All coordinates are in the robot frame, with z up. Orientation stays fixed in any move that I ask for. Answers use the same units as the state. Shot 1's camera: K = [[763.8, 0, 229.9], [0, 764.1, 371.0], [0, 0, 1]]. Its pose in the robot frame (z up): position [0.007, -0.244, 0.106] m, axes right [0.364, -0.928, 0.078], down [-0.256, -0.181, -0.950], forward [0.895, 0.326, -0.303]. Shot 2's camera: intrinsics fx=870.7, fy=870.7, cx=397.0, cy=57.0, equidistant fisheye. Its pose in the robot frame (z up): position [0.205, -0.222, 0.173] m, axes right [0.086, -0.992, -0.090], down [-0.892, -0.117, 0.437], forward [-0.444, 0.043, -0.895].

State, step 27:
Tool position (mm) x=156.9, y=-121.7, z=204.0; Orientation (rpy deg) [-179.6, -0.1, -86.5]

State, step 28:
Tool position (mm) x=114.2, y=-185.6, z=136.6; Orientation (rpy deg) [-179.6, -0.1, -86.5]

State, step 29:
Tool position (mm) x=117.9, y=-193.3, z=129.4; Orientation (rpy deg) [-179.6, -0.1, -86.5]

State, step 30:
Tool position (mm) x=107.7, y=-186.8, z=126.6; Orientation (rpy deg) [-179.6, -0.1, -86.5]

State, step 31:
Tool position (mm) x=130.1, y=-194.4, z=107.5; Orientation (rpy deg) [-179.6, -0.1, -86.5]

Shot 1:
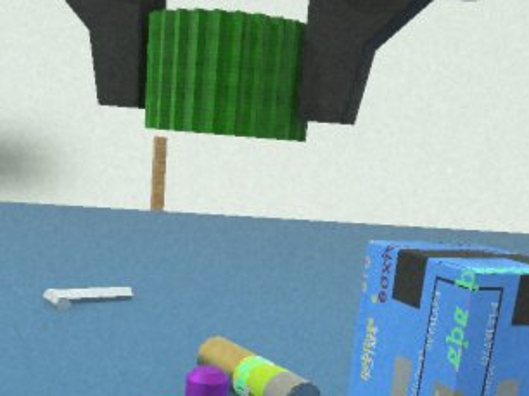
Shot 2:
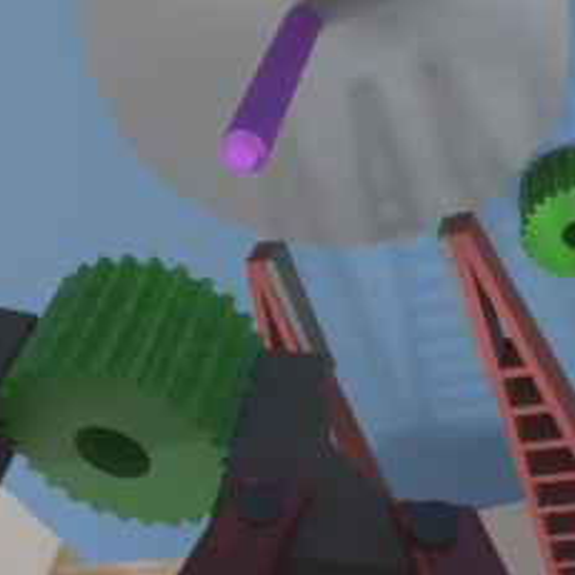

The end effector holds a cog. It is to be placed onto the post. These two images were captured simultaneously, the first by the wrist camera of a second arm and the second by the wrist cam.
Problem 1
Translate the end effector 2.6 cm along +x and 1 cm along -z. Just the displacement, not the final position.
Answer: x=26.0, y=0.0, z=-10.0
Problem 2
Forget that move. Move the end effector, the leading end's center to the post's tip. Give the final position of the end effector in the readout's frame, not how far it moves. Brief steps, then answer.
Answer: Now at x=130.1, y=-194.4, z=107.5
Move by x=0.0, y=0.0, z=-41.1
x: 130.1 + 0.0 = 130.1
y: -194.4 + 0.0 = -194.4
z: 107.5 - 41.1 = 66.4
Answer: x=130.1, y=-194.4, z=66.4
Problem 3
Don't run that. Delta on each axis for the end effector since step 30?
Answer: x=22.4, y=-7.6, z=-19.1
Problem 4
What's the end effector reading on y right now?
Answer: -194.4 mm
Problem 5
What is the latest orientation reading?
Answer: [-179.6, -0.1, -86.5]
